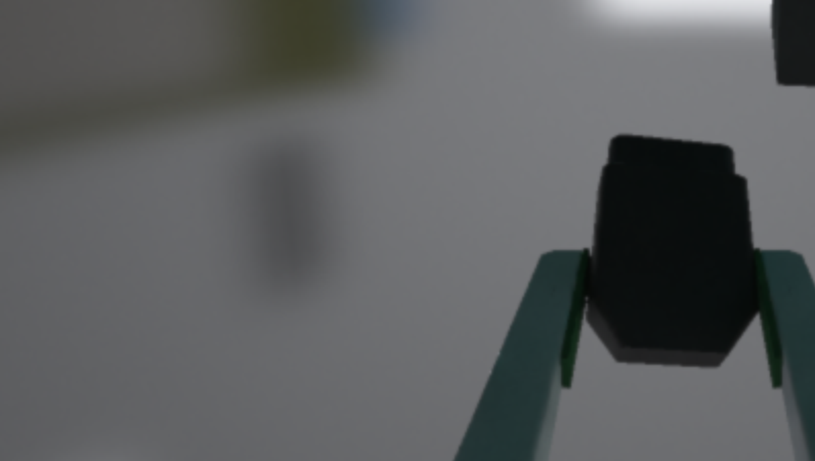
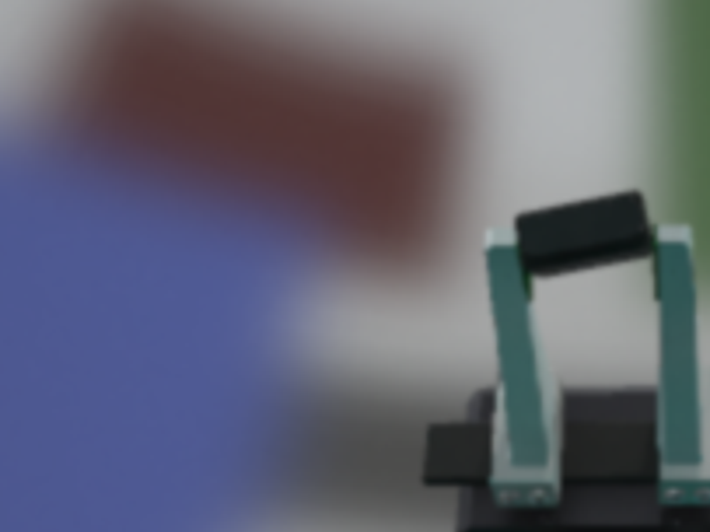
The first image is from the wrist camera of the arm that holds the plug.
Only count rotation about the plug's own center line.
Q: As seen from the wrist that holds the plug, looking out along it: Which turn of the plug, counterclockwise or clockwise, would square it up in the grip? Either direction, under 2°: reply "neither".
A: counterclockwise
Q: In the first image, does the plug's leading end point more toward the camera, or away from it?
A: away
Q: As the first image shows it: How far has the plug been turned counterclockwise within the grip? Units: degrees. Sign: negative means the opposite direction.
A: -11
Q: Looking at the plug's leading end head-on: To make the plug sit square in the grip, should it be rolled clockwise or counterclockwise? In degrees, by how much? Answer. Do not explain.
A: 11° clockwise
